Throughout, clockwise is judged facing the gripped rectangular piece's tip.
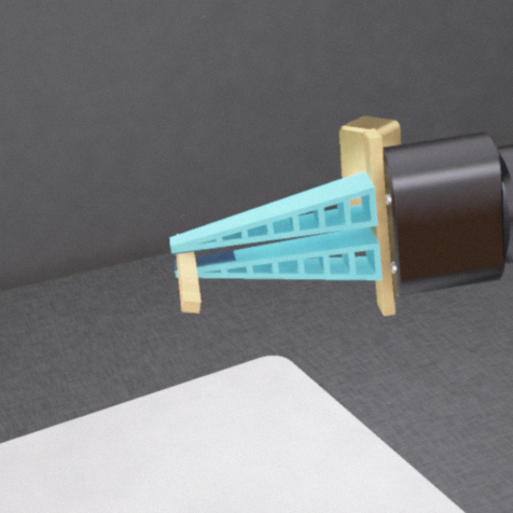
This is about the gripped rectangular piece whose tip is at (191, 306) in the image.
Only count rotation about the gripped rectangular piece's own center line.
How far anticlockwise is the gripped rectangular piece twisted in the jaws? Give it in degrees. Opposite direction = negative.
-15.4
